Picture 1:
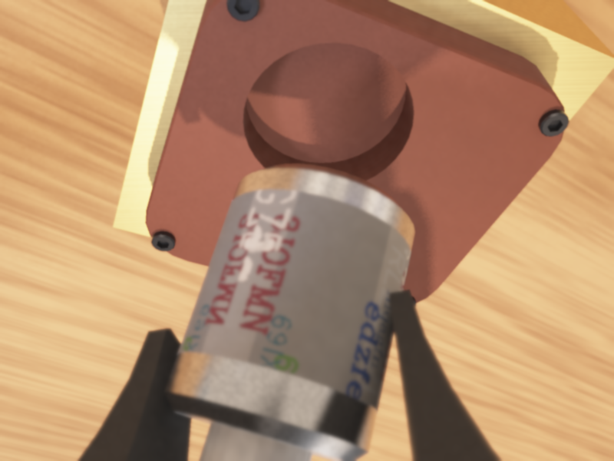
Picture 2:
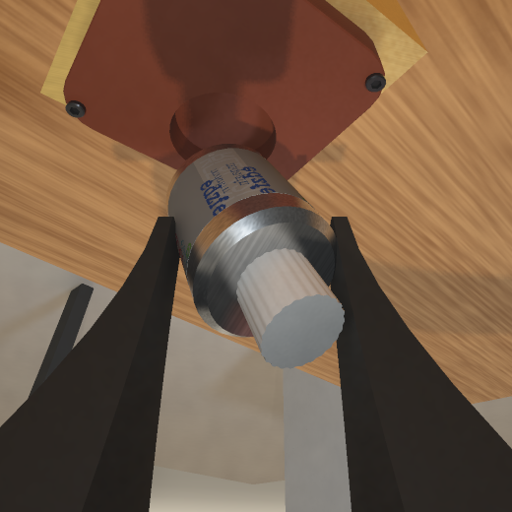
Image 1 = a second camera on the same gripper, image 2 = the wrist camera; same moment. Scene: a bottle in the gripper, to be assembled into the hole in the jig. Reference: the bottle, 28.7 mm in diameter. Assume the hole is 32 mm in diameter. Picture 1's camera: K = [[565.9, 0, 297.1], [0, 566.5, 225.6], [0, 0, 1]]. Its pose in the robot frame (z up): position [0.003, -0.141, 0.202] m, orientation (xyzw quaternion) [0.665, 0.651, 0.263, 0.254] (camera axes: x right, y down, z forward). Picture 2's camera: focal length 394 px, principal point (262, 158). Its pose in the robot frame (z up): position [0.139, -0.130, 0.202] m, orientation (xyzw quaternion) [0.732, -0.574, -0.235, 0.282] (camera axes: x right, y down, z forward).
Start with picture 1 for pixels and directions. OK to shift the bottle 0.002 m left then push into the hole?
No. That move goes the wrong way. Swing the bottle's rear end 19 deg right and 23 deg toward the camera, pivoting on its leading end. Move the bottle 0.002 m right. Then push it straight in.
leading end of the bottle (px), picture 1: (326, 205)
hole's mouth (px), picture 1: (328, 123)
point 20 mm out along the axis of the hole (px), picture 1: (335, 191)
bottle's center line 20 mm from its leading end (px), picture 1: (292, 326)
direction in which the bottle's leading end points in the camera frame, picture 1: [0.27, -0.89, 0.37]
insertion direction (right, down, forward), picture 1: [-0.02, -0.68, 0.73]
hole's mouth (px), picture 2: (223, 137)
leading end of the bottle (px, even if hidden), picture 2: (221, 193)
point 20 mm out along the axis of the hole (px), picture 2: (216, 186)
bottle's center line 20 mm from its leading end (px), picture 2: (246, 234)
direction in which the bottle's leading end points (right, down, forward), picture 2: [-0.35, -0.37, 0.86]
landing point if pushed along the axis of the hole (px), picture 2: (228, 136)
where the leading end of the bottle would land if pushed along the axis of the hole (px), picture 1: (319, 127)
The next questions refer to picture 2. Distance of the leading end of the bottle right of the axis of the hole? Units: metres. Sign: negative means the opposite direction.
+0.002
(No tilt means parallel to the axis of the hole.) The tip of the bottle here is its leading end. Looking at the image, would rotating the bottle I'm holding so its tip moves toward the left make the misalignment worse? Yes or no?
Yes
